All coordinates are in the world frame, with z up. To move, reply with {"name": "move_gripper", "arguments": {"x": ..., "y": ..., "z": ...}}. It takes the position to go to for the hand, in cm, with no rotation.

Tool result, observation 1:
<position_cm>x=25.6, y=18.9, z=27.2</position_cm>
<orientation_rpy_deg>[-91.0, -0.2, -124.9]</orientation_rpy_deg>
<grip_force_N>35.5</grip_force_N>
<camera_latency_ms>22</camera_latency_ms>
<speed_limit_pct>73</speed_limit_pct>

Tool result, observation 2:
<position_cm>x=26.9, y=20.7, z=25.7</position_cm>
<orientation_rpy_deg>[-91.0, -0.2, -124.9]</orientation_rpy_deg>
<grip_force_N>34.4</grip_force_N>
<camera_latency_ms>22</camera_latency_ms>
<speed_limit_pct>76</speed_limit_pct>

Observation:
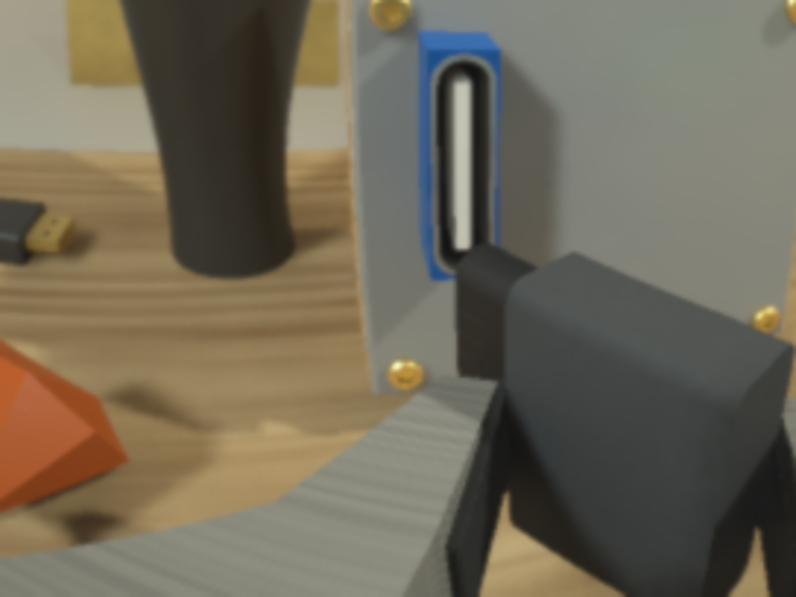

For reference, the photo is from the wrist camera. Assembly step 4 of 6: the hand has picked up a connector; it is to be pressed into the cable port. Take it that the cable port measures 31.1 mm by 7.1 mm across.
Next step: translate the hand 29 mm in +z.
{"name": "move_gripper", "arguments": {"x": 26.9, "y": 20.7, "z": 28.6}}
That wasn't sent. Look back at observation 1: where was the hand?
x=25.6, y=18.9, z=27.2
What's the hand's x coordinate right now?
26.9 cm
